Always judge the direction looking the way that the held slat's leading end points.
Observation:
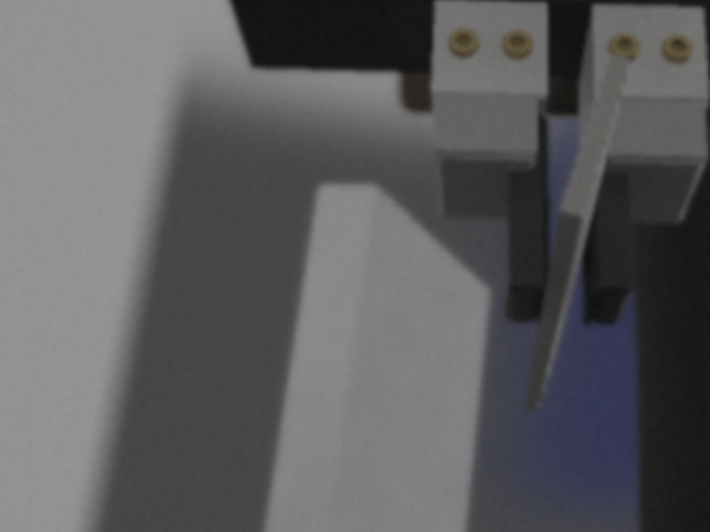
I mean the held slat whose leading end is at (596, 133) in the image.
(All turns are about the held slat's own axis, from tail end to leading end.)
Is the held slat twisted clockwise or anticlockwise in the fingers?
anticlockwise
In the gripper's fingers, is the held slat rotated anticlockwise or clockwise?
anticlockwise
